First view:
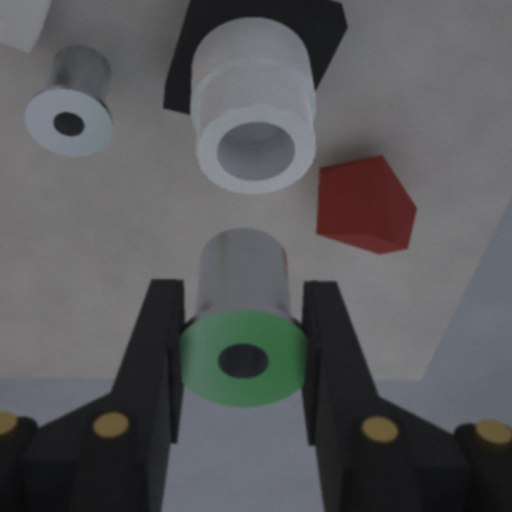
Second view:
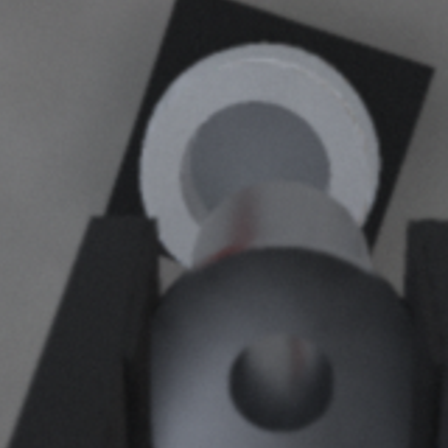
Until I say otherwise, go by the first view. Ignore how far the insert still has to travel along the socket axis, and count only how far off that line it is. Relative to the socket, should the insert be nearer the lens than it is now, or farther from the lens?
Farther
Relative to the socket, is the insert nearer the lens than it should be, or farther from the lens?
Nearer
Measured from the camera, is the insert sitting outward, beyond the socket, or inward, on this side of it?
Inward
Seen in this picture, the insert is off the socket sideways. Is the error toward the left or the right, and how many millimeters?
Toward the left, 4.4 mm
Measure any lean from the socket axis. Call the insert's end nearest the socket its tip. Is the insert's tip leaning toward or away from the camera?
It's leaning away from the camera.
